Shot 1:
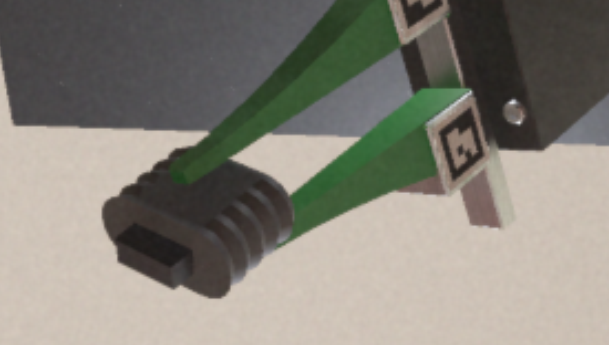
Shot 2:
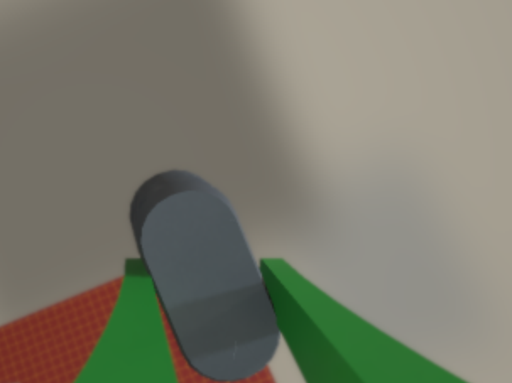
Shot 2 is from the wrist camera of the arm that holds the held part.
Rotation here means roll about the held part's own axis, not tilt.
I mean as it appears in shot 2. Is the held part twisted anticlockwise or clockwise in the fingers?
anticlockwise
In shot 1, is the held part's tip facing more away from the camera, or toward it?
toward
